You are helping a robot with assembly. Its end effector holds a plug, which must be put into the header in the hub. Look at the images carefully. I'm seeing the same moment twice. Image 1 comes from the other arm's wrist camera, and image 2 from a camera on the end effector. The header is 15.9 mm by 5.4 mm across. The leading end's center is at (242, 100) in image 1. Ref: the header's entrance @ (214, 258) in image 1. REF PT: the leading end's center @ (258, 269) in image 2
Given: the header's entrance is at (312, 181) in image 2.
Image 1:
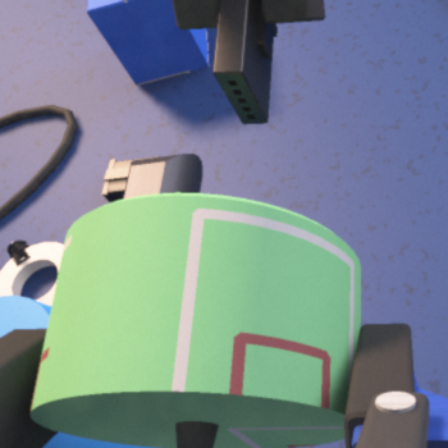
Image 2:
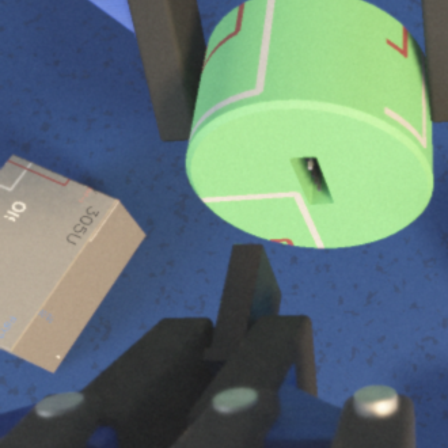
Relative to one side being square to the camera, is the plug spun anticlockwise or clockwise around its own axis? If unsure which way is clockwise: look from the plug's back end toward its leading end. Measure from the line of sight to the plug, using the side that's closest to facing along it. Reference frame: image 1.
Clockwise
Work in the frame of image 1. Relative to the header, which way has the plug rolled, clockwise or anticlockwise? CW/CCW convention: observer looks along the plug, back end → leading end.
Clockwise
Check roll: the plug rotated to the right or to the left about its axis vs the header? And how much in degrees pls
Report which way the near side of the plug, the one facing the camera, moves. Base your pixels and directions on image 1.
4° left
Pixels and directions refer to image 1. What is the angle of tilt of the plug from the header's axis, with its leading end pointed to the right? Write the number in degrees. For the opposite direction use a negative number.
1
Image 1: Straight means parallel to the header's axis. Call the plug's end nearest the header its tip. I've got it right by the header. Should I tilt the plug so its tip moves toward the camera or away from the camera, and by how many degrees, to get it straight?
Tip toward the camera, 6°
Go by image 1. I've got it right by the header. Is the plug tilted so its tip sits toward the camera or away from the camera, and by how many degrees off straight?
Tip away from the camera, 6°
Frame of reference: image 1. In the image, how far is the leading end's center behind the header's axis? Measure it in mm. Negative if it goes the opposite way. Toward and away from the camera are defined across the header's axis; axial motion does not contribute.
-11
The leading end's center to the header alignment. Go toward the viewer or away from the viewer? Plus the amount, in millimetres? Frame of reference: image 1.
11 mm away
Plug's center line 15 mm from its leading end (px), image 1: (248, 26)
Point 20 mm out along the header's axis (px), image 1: (224, 160)
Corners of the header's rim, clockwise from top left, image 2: (288, 158), (316, 156), (334, 203), (309, 205)
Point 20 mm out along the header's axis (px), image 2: (305, 269)
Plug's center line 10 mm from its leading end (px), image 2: (249, 320)
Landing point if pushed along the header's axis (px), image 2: (272, 152)
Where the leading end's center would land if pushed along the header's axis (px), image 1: (229, 230)
